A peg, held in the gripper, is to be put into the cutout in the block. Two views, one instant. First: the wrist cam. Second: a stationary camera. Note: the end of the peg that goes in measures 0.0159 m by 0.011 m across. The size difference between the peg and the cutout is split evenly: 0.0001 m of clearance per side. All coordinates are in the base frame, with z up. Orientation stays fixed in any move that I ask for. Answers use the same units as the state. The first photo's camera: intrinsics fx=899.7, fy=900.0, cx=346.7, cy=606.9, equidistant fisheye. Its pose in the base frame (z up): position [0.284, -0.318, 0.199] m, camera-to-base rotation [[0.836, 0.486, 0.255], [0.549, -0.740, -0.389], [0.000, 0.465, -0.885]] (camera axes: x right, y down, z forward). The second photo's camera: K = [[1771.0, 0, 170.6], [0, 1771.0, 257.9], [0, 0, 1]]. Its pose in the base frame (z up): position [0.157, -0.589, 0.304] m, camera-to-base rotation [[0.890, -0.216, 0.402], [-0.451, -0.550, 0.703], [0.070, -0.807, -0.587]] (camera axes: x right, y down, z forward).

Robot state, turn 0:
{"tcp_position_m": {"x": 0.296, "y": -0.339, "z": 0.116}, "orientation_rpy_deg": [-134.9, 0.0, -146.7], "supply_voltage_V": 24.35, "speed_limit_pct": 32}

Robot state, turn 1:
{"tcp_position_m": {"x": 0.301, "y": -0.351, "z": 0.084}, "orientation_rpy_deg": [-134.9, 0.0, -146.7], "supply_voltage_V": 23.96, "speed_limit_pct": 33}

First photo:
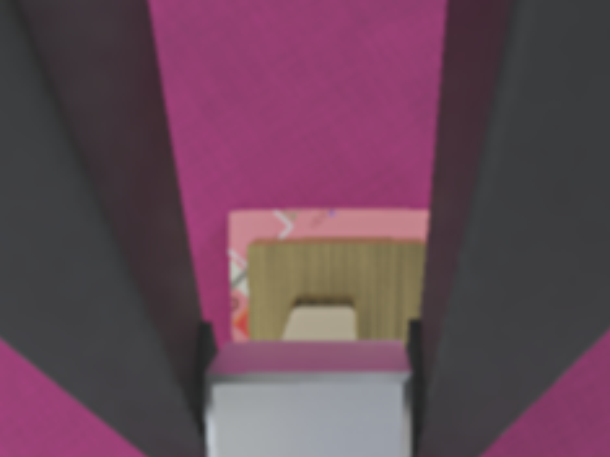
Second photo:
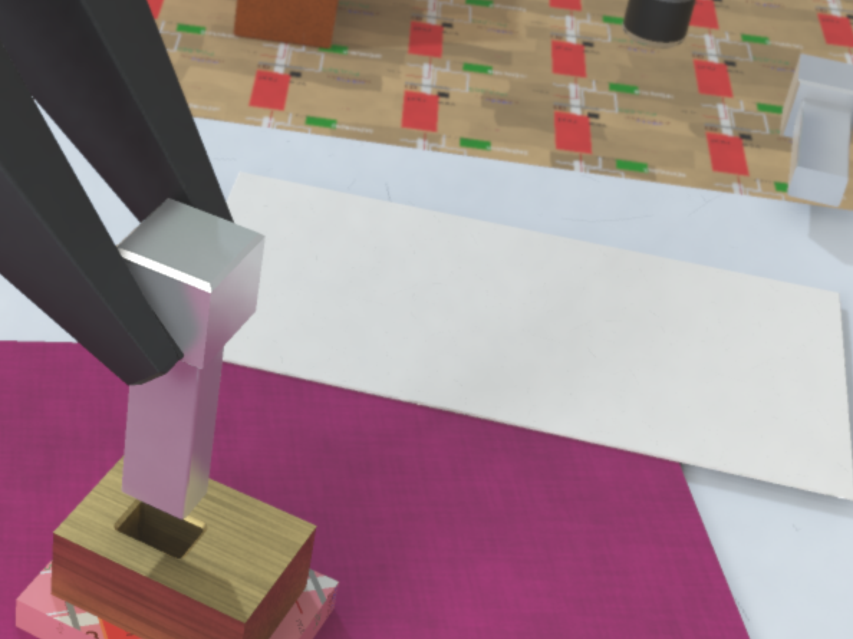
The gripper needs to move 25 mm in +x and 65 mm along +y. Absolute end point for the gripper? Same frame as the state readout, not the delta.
{"x": 0.326, "y": -0.286, "z": 0.084}
